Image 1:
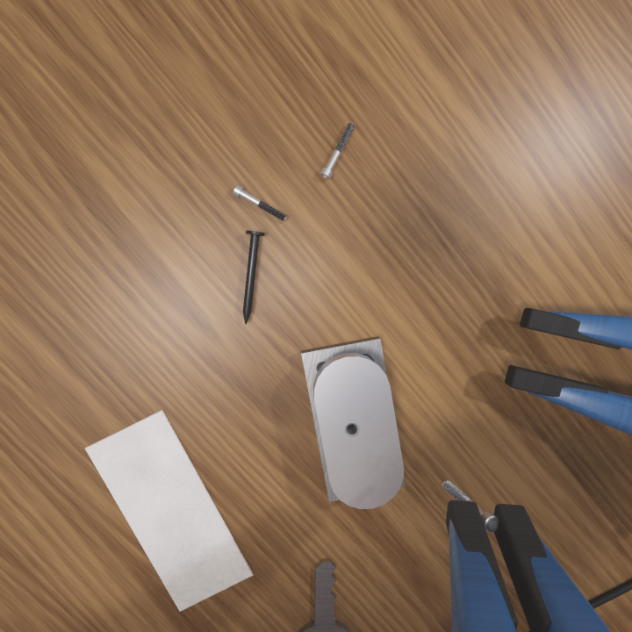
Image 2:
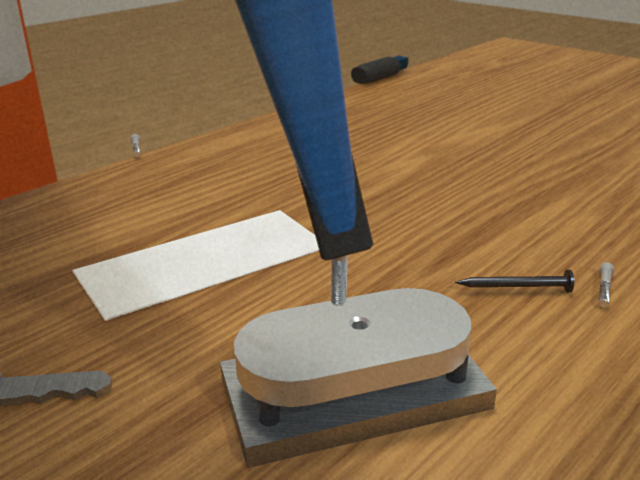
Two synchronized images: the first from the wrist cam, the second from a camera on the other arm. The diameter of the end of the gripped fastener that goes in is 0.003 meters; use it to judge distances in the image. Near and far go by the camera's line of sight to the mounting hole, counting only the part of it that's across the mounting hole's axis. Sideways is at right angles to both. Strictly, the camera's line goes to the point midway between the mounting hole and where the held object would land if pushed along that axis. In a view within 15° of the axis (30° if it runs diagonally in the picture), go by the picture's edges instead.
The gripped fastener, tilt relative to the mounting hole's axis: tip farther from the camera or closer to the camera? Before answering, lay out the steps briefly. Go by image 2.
If it were straight, the gripped fastener would be seen about 57° from end-on
It's seen about 44° from end-on
Its rear end leans 57 - 44 = 13° closer to the camera, so its tip points farther from the camera
Answer: Farther
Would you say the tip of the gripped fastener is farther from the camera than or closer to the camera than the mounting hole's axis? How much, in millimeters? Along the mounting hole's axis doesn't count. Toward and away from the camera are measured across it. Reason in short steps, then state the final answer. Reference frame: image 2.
Image 2: tip at x=338, y=301, mounting hole at x=359, y=323
Image 1: tip at x=446, y=484, mounting hole at x=352, y=430
Let g be the gap along the axis, d the offset away from image 2's camera, and s the offset to the right in image 2
s ≈ -4.6 mm
In image 2 it looks 4.1 mm out along the axis: 0.82 g + 0.58 d + 0.01 s = 4.1
In image 1 it looks 21.9 mm across the axis (right is positive): -0.87 d + 0.5 s = 21.9
Solving: g = 24.7 mm, d = -27.8 mm
Answer: Closer, 27.8 mm
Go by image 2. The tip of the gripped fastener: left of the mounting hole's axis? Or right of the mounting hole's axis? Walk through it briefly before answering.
Tip at x=338, y=301, mounting hole at x=359, y=323
Gap along the axis ≈ 24.7 mm
Pushed straight in, it lands at x=338, y=399
Its miss has a component of 20.2 px left
Scale that way ≈ 4.4 px/mm
Offset = 20.2 / 4.4 = 4.6 mm
Answer: Left
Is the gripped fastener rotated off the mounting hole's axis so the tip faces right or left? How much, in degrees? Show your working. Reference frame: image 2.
Tip at x=338, y=301
10 mm back along its center line: x=339, y=262
If it were straight, that would be at x=338, y=256
The difference has a component of 1.3 px right
At about 5.41 px/mm, that's 1.3 / 5.41 = 0.2 mm
Its rear end leans asin(0.2 / 10) = 1° that way, so its tip points left
Answer: Left, 1 degree
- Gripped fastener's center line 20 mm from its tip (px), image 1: x=487, y=520
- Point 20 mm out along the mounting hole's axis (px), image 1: x=360, y=452
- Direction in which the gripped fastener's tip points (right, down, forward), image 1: [-0.26, -0.10, 0.96]
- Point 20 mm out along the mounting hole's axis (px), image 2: x=360, y=251
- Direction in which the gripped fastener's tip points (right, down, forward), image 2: [0.00, 0.76, 0.65]
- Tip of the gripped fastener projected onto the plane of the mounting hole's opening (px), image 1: x=423, y=452
